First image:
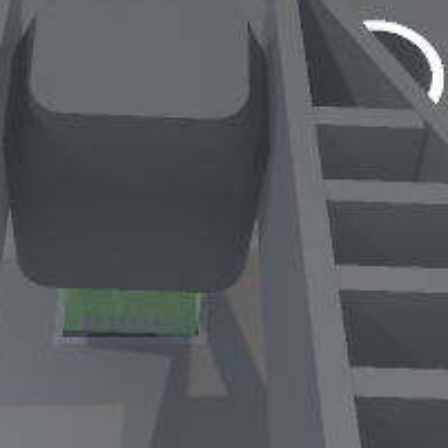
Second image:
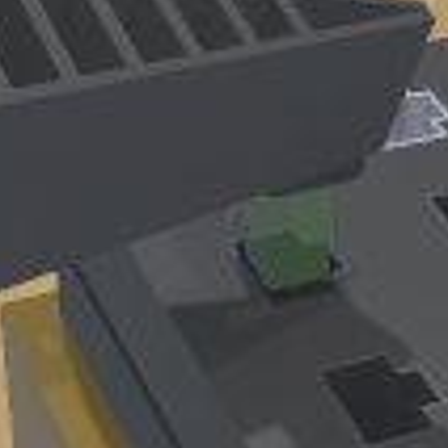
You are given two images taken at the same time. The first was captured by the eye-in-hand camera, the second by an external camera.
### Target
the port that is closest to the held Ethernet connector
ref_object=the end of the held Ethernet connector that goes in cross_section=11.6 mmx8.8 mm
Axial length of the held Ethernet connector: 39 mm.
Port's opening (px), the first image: [132, 298]
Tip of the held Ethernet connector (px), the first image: [129, 296]
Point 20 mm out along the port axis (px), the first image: [108, 193]
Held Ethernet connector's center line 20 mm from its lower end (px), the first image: [134, 189]
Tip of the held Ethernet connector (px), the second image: [277, 251]
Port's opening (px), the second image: [284, 266]
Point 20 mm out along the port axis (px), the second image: [284, 107]
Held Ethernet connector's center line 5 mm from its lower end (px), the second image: [279, 215]
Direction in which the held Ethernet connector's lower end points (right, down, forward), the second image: [-0.10, 0.75, 0.66]
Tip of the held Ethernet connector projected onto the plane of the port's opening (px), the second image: [277, 268]
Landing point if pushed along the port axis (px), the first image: [132, 307]
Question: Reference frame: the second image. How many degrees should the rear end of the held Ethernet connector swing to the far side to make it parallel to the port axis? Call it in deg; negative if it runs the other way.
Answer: +6
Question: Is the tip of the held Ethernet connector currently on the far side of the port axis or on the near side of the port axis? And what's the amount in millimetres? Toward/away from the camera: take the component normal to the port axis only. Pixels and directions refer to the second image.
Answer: 0.3 mm to the near side
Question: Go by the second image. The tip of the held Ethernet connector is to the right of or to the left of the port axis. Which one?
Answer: Left
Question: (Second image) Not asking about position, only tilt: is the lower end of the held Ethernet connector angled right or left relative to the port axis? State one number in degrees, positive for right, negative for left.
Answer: -2
